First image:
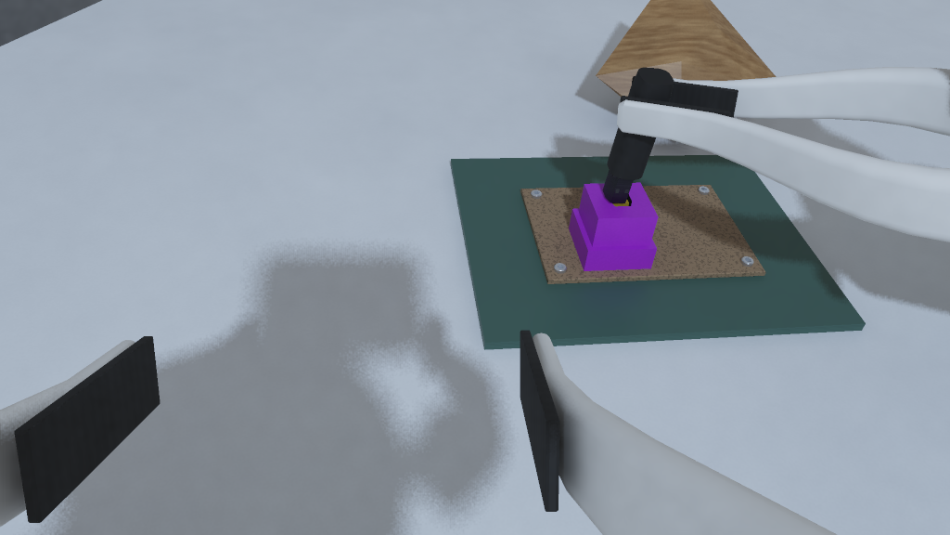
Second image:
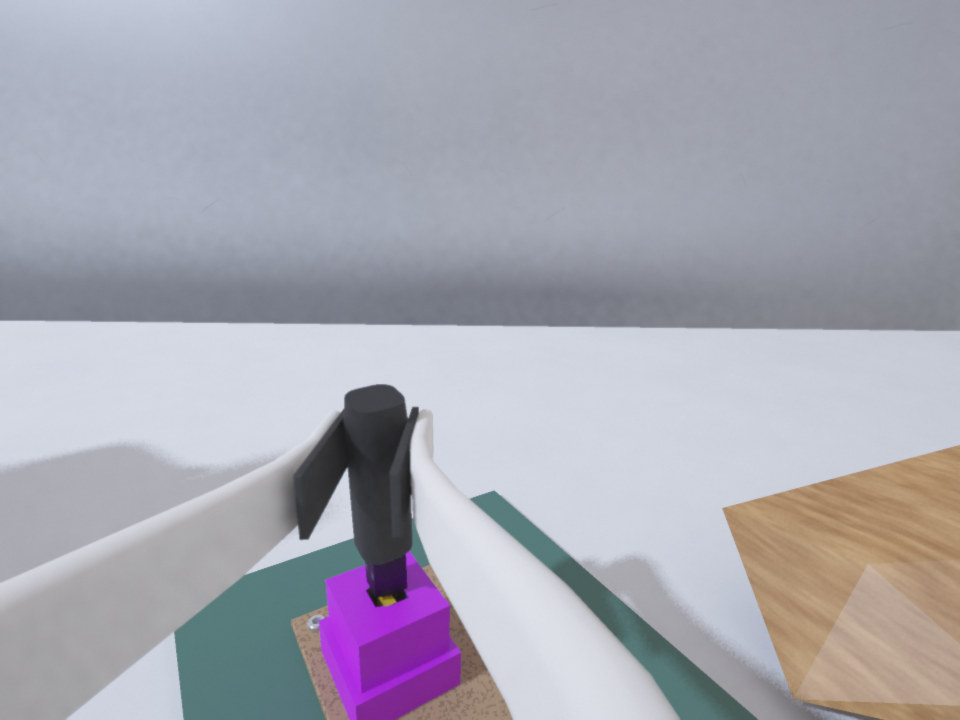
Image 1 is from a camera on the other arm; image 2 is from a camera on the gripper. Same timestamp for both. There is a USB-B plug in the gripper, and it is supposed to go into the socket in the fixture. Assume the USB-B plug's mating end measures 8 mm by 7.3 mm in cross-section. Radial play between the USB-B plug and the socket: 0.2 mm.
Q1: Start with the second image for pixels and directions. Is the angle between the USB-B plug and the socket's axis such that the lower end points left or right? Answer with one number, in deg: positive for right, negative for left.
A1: 1

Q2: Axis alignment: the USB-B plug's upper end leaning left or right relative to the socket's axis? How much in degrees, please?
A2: 1° left

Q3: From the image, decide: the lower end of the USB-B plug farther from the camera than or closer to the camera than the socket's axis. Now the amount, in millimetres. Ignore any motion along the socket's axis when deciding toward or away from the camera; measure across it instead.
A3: 2.0 mm farther

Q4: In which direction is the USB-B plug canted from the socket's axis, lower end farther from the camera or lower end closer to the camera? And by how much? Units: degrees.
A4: 4° farther

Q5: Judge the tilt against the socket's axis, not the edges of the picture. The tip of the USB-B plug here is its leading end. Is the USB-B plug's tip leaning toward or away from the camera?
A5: It's leaning away from the camera.

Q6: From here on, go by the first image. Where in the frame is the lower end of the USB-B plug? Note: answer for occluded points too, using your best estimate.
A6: (615, 197)

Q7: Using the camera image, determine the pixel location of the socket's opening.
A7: (620, 200)

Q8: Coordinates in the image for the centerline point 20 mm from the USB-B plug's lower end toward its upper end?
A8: (630, 151)

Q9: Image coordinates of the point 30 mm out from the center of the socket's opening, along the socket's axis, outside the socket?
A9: (637, 127)

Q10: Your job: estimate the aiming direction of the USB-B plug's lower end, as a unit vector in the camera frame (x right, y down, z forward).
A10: [-0.14, 0.72, 0.68]

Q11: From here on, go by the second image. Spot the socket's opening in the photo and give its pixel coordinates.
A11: (386, 592)

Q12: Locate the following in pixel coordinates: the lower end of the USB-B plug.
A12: (385, 583)

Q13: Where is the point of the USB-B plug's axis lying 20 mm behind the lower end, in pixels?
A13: (381, 515)

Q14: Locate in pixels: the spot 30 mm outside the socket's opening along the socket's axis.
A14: (381, 478)

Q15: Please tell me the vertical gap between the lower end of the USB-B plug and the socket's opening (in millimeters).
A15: 0.7

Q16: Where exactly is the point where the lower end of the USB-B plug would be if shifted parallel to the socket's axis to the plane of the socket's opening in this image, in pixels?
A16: (385, 586)

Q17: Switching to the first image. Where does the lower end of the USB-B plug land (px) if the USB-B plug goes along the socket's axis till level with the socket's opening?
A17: (614, 198)
